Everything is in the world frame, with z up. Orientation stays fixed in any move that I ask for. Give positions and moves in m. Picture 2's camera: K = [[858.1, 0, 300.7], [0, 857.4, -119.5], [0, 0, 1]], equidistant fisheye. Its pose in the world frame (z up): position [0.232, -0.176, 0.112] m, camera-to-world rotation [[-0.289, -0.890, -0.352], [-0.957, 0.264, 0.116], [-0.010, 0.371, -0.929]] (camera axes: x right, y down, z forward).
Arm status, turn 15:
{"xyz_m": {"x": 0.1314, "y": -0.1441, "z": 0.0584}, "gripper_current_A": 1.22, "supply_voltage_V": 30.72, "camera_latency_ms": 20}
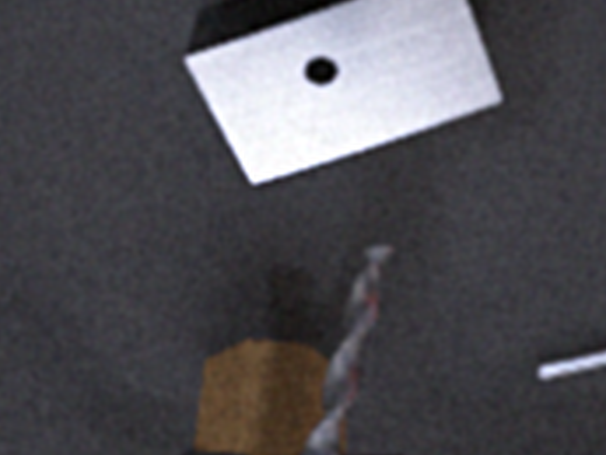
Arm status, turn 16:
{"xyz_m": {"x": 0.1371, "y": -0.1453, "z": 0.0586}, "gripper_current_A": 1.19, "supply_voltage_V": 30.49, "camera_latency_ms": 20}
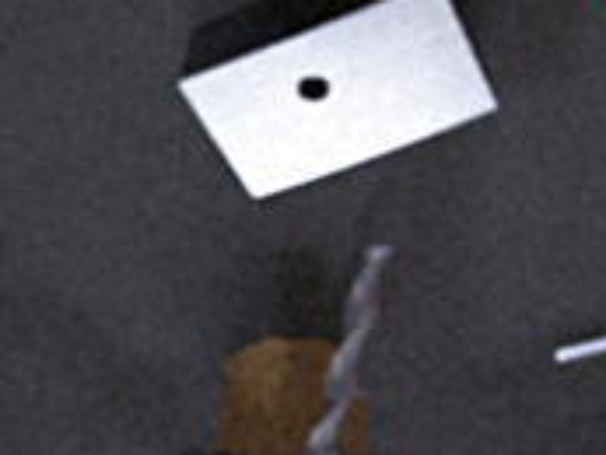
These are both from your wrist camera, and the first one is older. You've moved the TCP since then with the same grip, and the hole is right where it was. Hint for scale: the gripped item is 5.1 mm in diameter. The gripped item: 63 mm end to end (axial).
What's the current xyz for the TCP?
{"x": 0.1371, "y": -0.1453, "z": 0.0586}
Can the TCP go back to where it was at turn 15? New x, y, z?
{"x": 0.1314, "y": -0.1441, "z": 0.0584}
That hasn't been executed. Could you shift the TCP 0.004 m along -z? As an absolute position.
{"x": 0.1371, "y": -0.1453, "z": 0.0546}
